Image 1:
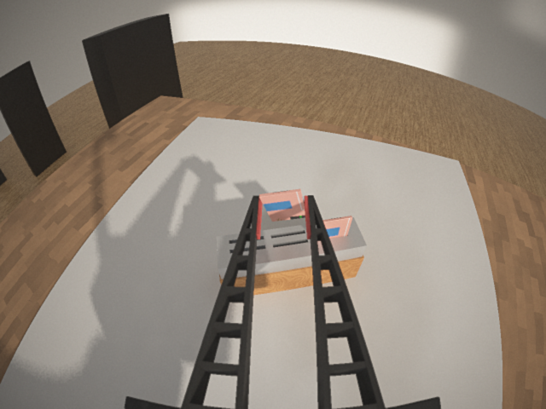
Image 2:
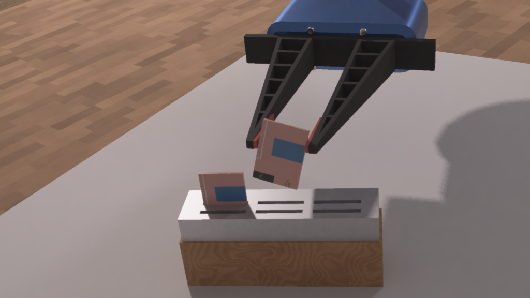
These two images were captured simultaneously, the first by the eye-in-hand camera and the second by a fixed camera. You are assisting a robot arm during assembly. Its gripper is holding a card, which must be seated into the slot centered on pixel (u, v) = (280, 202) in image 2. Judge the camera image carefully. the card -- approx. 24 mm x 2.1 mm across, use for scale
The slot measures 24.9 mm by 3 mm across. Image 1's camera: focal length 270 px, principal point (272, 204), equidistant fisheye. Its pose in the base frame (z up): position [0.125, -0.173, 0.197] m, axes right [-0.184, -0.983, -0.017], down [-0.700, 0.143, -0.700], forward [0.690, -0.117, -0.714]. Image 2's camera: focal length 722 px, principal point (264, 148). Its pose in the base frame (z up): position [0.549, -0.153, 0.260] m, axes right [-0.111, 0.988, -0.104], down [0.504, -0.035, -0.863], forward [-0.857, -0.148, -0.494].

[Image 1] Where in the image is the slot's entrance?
(290, 243)
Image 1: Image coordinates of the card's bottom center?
(289, 218)
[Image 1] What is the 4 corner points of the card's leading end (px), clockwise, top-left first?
(272, 219), (307, 214), (307, 217), (272, 221)
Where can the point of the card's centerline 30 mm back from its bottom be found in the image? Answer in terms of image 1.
(280, 194)
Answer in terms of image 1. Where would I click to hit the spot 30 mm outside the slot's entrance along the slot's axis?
(292, 214)
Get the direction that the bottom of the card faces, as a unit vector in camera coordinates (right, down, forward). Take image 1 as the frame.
[0.23, 0.49, 0.84]
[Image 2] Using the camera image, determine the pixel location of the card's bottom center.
(274, 183)
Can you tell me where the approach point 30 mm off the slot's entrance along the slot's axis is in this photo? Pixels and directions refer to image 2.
(275, 154)
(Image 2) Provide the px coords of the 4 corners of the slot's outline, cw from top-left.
(258, 201), (304, 200), (303, 203), (257, 204)
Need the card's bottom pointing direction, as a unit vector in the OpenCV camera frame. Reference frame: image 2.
[-0.17, 0.92, 0.34]
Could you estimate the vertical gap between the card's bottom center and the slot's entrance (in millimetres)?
17.5 mm
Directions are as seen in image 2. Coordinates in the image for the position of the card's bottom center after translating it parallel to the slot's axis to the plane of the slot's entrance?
(278, 211)
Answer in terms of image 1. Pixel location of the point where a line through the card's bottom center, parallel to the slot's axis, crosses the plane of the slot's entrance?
(289, 234)
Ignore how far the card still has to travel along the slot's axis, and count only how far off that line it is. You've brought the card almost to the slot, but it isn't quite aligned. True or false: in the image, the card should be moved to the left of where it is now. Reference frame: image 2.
False
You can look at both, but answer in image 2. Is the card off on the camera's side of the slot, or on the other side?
the camera's side
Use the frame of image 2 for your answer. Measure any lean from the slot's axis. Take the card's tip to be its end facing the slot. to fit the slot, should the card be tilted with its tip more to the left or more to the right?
right
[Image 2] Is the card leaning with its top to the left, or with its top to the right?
Top to the right
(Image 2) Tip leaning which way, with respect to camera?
Toward the camera.
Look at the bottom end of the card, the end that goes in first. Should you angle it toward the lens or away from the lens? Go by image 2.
away
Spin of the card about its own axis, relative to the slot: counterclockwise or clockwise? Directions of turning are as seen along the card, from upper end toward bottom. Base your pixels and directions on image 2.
Clockwise
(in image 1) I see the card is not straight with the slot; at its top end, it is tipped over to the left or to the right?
It is tipped to the left.
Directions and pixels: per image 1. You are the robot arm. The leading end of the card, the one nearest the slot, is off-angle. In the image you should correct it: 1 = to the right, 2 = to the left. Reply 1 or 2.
2
